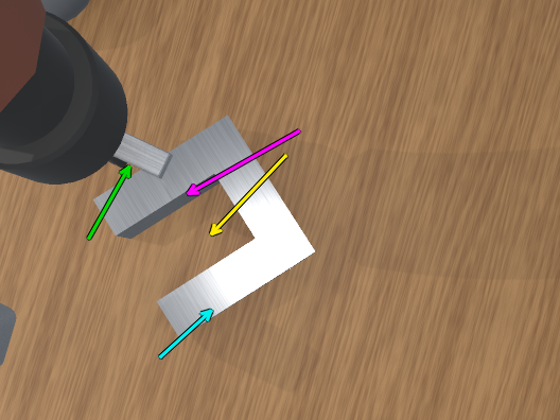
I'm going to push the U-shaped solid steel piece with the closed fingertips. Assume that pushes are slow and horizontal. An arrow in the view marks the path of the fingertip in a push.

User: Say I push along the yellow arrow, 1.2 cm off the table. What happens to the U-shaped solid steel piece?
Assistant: It slides along with almost no turn.
